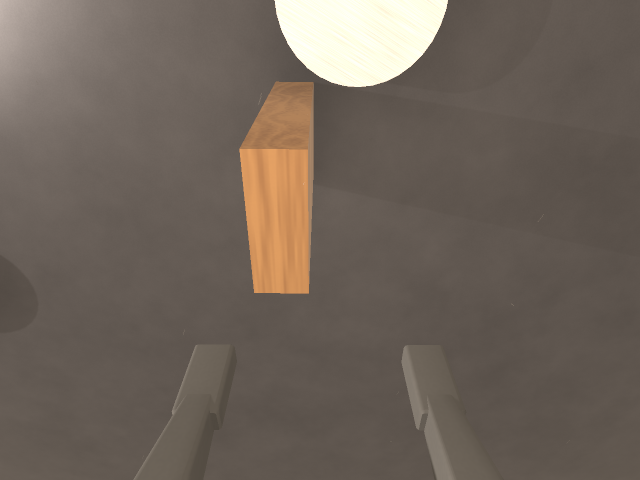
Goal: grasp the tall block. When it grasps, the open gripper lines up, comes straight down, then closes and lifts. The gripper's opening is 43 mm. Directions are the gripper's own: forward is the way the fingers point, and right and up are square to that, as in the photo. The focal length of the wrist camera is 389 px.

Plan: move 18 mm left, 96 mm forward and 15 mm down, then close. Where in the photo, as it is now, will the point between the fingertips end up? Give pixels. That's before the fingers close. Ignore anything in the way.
[283, 223]

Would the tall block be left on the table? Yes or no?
No
